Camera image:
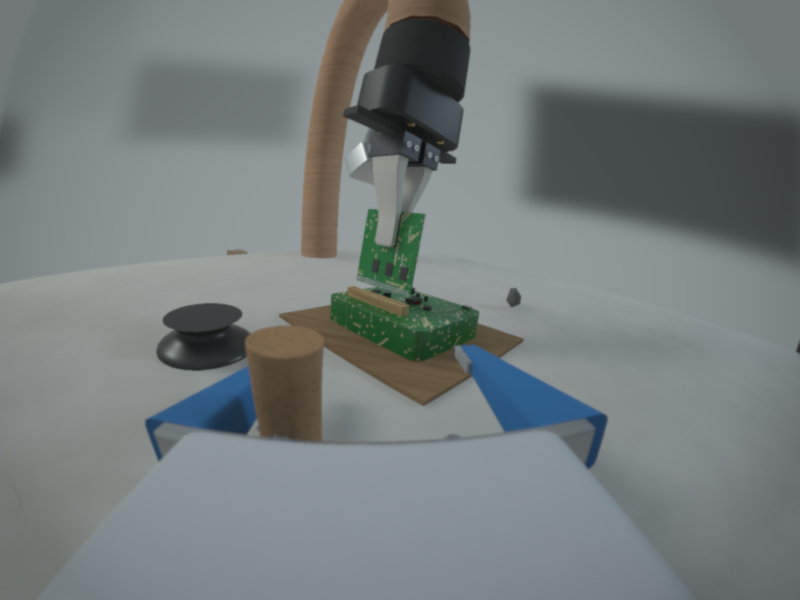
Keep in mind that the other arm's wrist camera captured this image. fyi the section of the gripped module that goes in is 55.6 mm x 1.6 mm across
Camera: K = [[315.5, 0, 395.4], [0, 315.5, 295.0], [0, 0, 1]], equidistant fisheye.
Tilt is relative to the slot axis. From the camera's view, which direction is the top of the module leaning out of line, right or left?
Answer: Right
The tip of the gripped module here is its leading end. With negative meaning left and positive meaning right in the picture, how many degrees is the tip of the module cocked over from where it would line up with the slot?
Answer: -4.8°
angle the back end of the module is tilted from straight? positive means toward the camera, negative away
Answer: -4.5°
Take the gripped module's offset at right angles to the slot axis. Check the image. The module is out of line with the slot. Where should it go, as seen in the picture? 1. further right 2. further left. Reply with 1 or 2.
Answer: 2
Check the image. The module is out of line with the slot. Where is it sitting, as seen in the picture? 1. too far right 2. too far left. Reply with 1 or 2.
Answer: 1
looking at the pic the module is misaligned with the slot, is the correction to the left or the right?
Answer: to the left
